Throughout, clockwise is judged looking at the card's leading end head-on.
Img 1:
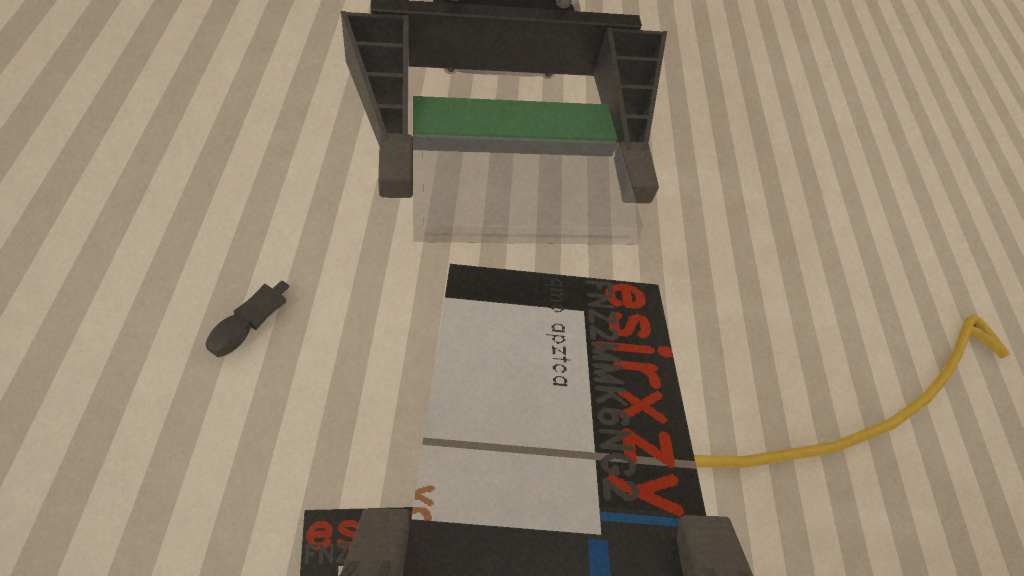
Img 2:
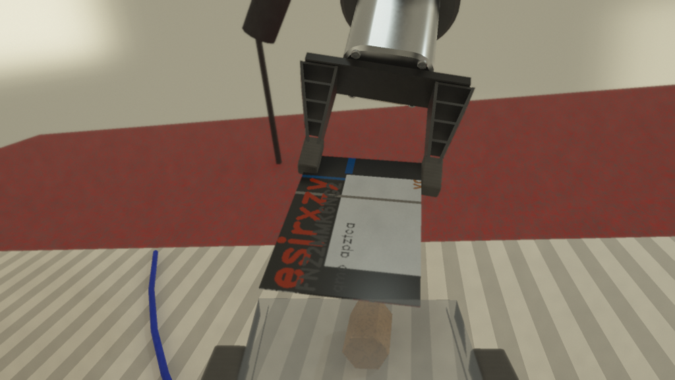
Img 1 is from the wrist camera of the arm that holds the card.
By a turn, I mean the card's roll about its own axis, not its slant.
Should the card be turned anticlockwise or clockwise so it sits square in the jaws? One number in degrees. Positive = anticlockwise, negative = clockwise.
-6.4
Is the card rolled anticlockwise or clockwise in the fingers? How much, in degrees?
Anticlockwise, 6.4°
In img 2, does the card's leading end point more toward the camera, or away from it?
Toward
